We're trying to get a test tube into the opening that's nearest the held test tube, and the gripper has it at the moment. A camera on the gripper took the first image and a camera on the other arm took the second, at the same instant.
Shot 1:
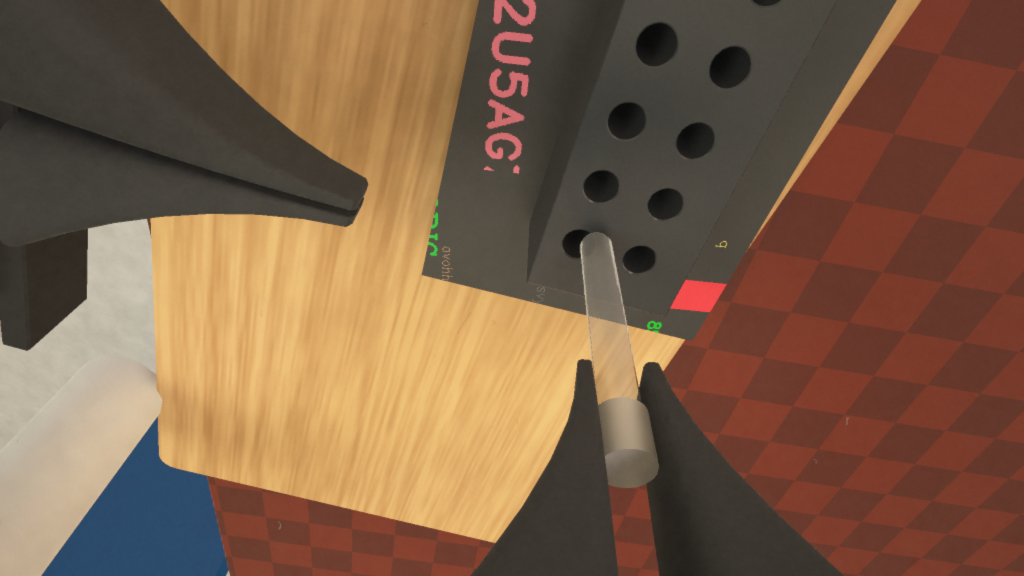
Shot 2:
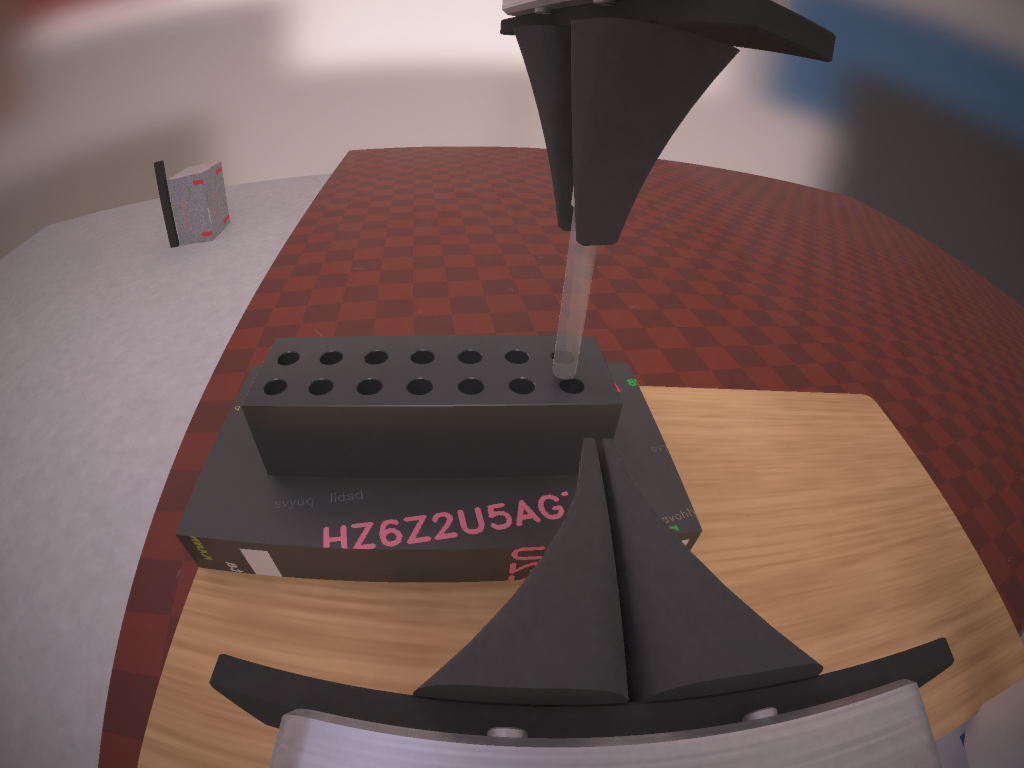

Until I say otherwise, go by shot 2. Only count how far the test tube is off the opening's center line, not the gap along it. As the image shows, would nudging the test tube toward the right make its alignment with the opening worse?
No
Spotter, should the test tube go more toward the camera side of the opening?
Yes
